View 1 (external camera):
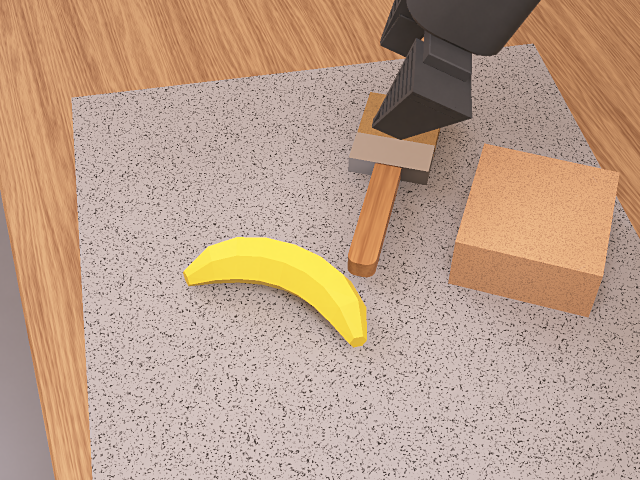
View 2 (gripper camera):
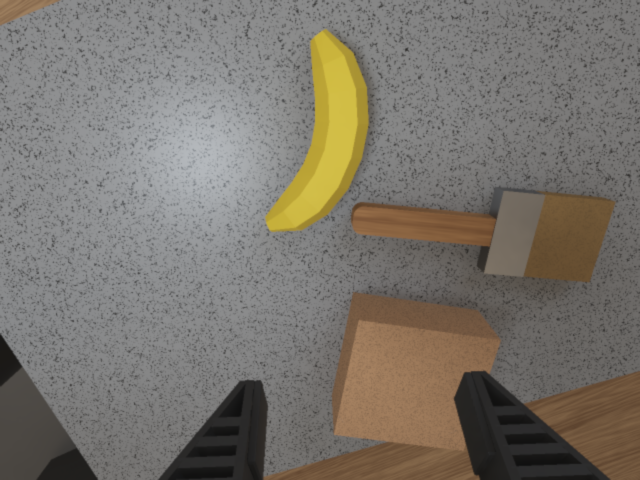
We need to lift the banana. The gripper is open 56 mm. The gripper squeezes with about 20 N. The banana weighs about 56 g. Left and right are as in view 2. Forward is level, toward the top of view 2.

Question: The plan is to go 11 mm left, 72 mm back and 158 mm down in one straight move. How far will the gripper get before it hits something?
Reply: About 132 mm
